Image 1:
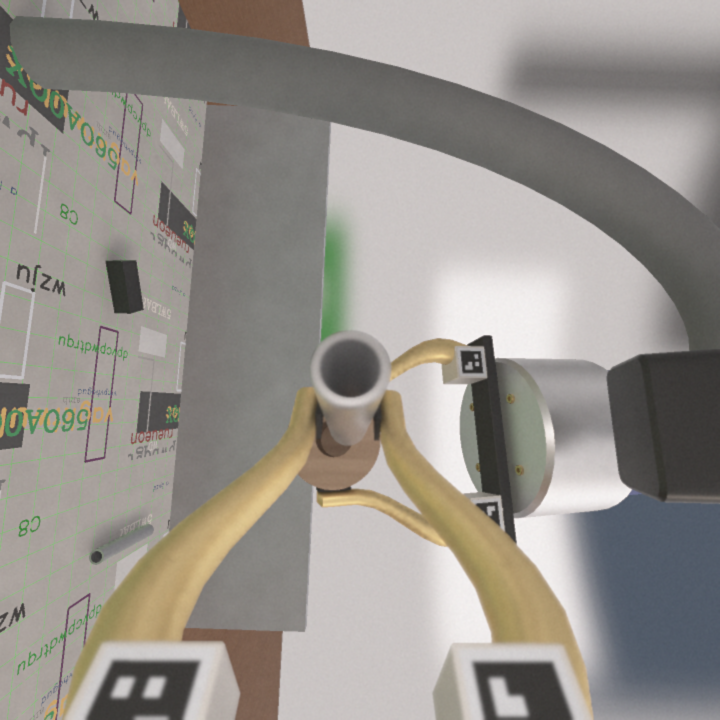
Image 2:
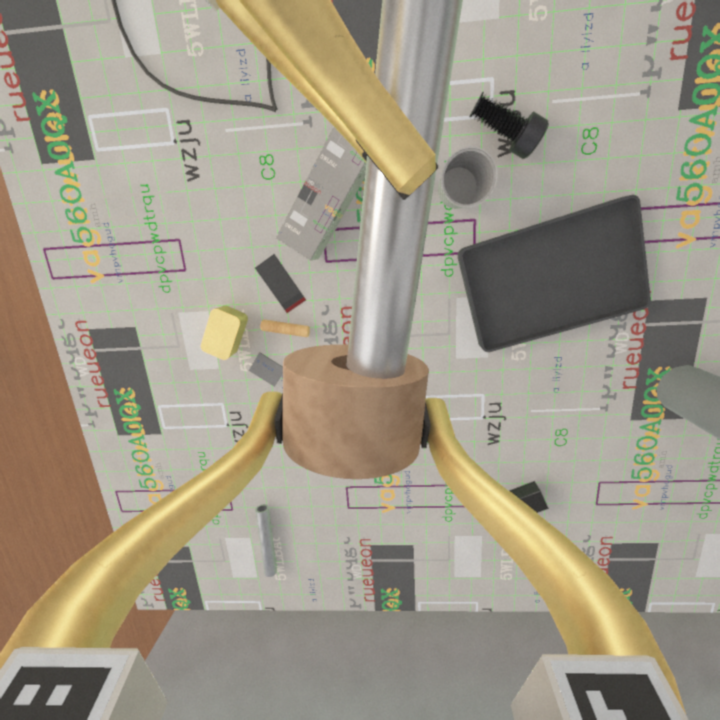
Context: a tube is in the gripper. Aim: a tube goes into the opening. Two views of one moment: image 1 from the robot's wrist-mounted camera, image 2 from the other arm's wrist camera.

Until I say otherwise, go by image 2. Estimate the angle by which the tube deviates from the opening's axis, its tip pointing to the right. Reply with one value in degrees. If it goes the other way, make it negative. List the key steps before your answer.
Tip at [375, 367]
50 mm back along its center line: [402, 155]
If it were straight, that would be at [391, 157]
The difference has a component of 10.5 px to the right
At about 4.47 px/mm, that's 10.5 / 4.47 = 2.3 mm
Its tail end leans asin(2.3 / 50) = 3° that way, so its tip points to the left
Answer: -3

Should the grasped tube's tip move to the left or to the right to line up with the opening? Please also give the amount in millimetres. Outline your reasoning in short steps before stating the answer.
Tip at [375, 367], opening at [359, 362]
Gap along the axis ≈ 0.8 mm
Pushed straight in, it lands at [375, 369]
Its miss has a component of 16.0 px to the right
Scale that way ≈ 3.66 px/mm
Offset = 16.0 / 3.66 = 4.4 mm
Answer: left, 4.4 mm

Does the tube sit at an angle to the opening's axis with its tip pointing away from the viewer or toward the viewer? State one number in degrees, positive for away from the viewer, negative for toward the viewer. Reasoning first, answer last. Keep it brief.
Tip at [375, 367]
50 mm back along its center line: [402, 155]
If it were straight, that would be at [391, 157]
The difference has a component of 3.5 px toward the viewer
At about 1.1 px/mm, that's 3.5 / 1.1 = 3.2 mm
Its tail end leans asin(3.2 / 50) = 4° that way, so its tip points away from the viewer
Answer: +4

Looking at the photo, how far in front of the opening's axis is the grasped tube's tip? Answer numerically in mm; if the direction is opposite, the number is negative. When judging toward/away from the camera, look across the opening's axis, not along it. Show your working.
Tip at [375, 367], opening at [359, 362]
Gap along the axis ≈ 0.8 mm
Pushed straight in, it lands at [375, 369]
Its miss has a component of 6.3 px toward the viewer
Scale that way ≈ 1.06 px/mm
Offset = 6.3 / 1.06 = 5.9 mm
Answer: +5.9
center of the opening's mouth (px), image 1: [334, 437]
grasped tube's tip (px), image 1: [348, 427]
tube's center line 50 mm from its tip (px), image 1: [348, 407]
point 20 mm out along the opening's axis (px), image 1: [329, 435]
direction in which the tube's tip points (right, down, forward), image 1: [-0.06, 0.28, 0.96]
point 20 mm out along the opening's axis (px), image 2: [364, 290]
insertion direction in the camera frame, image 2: [-0.07, 0.96, 0.29]
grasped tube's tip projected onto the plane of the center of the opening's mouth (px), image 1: [348, 427]

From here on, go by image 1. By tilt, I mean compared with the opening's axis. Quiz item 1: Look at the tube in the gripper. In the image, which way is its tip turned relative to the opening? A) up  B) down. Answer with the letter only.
B

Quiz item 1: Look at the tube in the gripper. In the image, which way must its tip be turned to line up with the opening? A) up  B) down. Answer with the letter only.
A

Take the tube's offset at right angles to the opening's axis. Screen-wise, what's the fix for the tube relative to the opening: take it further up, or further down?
Take it further down on the screen.
